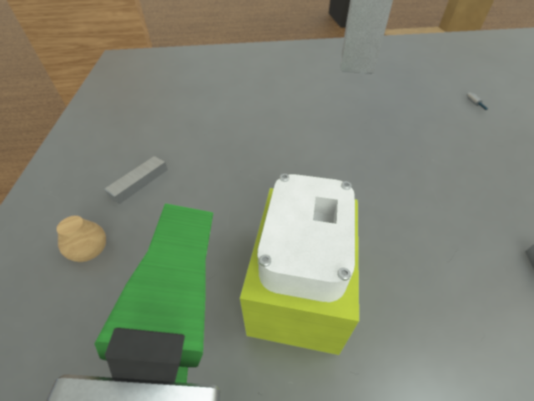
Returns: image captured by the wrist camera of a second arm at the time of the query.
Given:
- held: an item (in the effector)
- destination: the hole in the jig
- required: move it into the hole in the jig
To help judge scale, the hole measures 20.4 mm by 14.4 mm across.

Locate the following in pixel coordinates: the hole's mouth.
[325, 209]
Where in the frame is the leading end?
[356, 64]
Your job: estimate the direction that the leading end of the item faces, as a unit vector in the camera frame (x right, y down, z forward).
[0.01, 0.68, 0.74]
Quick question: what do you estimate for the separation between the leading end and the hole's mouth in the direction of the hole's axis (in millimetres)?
90 mm
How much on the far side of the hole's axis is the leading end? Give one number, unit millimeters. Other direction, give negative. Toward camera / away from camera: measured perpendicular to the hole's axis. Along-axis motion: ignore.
-1
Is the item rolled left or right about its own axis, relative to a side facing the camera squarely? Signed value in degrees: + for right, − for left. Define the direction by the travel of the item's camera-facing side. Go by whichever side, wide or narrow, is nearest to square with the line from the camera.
5
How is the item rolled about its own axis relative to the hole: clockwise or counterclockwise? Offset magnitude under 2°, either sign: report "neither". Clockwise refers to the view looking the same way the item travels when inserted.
neither
